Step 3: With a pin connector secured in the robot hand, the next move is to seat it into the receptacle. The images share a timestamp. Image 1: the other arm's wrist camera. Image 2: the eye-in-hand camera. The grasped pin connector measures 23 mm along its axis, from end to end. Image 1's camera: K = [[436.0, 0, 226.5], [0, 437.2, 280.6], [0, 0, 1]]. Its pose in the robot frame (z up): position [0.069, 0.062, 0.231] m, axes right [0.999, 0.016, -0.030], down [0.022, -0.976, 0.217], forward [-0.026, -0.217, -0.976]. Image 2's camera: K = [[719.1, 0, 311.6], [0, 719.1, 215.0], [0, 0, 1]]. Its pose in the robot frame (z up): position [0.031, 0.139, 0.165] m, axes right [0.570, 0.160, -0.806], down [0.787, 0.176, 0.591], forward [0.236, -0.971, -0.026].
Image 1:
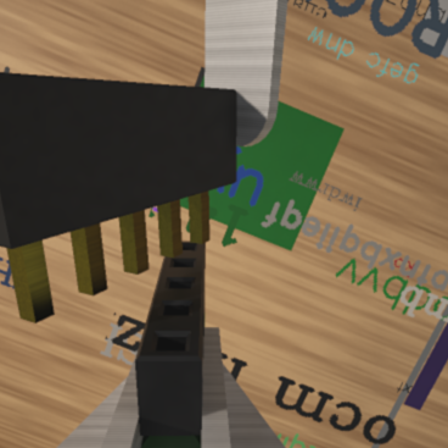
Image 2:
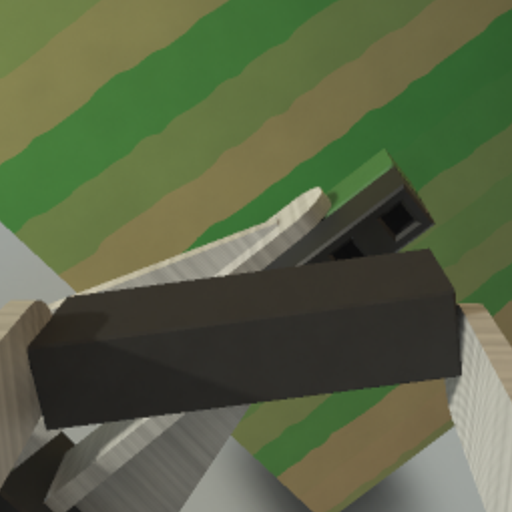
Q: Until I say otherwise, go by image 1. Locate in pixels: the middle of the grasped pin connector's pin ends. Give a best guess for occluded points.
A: (136, 270)
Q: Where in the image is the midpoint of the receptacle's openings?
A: (180, 282)
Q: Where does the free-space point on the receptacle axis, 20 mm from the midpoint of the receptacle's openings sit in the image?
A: (177, 135)
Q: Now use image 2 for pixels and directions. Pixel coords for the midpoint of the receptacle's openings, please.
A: (301, 293)
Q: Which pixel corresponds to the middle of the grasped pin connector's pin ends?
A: (258, 281)
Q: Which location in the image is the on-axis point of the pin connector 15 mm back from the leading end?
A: (251, 329)
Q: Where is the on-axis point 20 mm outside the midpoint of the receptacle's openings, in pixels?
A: (301, 369)
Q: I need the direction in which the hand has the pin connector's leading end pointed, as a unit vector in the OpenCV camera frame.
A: [-0.02, -0.25, 0.97]
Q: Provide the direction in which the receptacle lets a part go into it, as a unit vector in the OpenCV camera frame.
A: [-0.02, -0.29, 0.96]
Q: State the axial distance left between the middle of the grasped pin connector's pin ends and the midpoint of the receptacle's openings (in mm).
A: 2.7
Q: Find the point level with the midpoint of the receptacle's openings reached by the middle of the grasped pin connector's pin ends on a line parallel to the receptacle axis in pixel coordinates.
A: (259, 273)
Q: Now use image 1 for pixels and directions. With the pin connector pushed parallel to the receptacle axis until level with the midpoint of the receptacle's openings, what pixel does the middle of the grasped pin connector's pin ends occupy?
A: (137, 289)
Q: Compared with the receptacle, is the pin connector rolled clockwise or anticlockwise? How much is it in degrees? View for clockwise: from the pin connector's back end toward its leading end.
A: 31° clockwise
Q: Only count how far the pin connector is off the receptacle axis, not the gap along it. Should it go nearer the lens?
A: No
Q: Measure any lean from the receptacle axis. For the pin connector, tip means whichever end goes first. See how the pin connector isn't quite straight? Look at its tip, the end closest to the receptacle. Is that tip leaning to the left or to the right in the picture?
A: Right
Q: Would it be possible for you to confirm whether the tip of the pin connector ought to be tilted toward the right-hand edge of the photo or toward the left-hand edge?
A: It ought to be tilted toward the left-hand edge.
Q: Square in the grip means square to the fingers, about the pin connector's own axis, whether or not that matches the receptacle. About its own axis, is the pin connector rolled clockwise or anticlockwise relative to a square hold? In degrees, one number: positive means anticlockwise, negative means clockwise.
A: 9
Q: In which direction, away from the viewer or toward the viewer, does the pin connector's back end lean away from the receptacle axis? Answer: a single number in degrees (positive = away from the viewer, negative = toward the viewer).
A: 2
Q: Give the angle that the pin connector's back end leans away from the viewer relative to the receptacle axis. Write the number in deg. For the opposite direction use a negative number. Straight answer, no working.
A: 2
